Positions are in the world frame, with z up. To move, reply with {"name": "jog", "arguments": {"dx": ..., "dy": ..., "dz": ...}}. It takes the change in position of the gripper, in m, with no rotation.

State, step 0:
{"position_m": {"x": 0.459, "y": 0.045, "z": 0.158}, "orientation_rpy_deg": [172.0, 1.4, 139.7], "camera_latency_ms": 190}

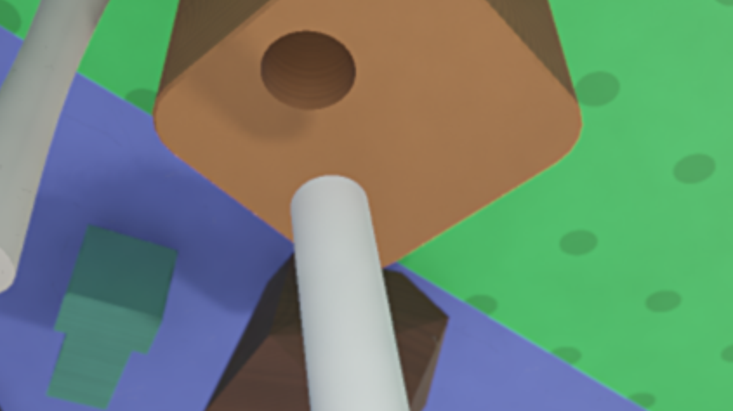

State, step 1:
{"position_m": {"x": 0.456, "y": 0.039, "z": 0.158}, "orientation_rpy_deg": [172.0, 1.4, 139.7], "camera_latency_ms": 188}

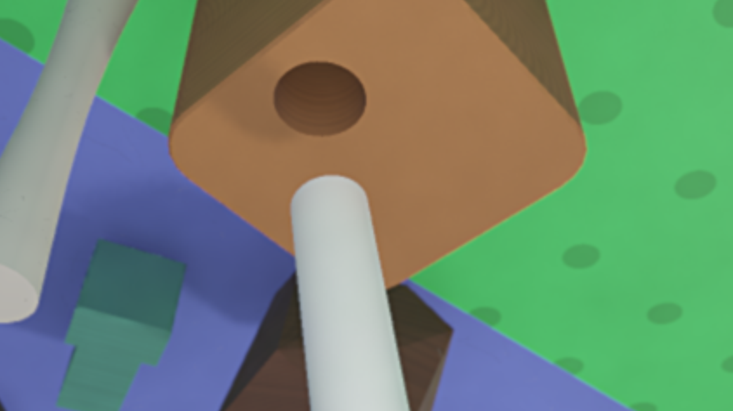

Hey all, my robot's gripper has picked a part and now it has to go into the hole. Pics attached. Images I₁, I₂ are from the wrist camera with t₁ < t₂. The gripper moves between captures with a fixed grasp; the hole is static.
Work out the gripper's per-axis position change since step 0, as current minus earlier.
{"x": -0.003, "y": -0.006, "z": 0.000}
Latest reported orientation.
[172.0, 1.4, 139.7]
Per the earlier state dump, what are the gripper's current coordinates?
{"x": 0.456, "y": 0.039, "z": 0.158}
